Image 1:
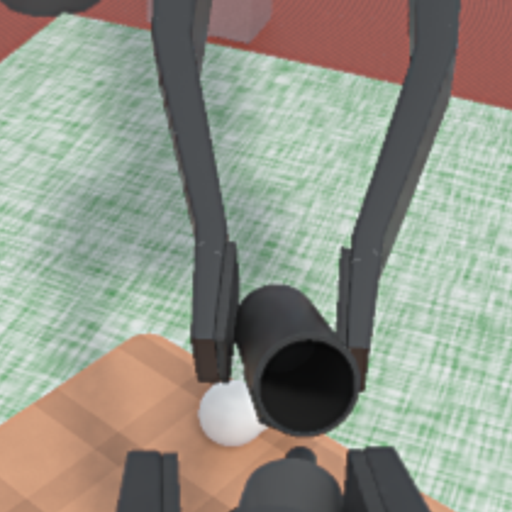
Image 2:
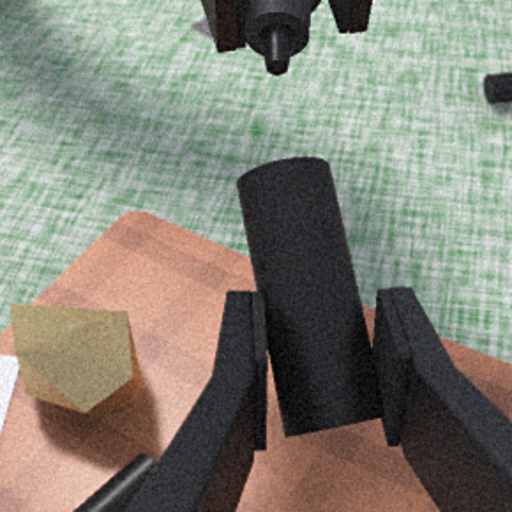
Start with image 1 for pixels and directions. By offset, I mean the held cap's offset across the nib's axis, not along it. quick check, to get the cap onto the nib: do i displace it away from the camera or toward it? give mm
toward the camera, 3.2 mm
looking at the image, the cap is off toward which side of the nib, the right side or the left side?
the left side
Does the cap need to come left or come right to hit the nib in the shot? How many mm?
Right, 1.1 mm
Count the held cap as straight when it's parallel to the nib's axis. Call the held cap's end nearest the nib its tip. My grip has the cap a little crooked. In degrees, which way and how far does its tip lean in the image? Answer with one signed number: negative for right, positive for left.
-11°
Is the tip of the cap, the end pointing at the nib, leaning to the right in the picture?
Yes
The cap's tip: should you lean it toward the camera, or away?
away
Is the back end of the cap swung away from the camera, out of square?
Yes
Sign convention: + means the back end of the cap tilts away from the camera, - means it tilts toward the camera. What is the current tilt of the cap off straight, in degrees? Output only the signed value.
+19
